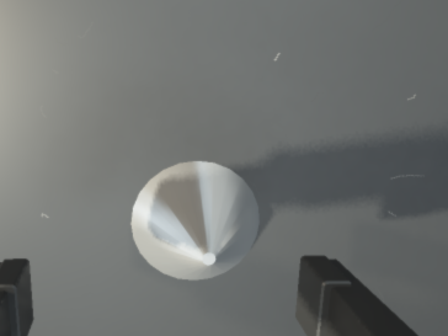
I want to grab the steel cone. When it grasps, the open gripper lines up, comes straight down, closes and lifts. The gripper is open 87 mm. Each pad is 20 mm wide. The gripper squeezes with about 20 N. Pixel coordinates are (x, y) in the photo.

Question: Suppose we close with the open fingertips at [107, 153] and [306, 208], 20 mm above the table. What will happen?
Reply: The fingers miss it, and close on air.
